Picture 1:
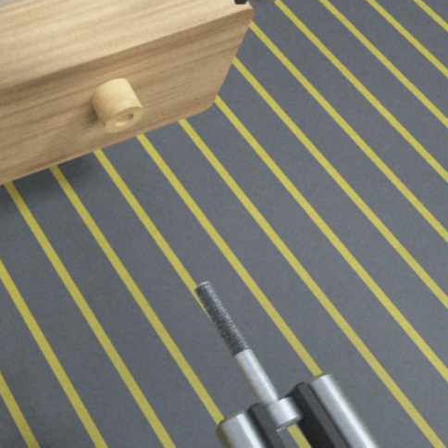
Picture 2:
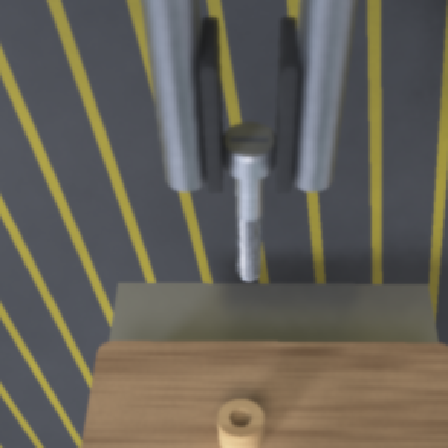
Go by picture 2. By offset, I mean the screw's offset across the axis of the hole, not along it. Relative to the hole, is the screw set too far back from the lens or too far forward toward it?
Too far back from the lens, 1.3 mm.

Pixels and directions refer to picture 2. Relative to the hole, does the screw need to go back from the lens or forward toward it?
Forward toward the lens, 1.3 mm.

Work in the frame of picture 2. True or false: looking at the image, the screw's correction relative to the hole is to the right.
False

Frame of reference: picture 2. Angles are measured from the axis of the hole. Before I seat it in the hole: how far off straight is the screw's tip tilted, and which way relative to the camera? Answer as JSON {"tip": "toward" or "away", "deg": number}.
{"tip": "away", "deg": 9}
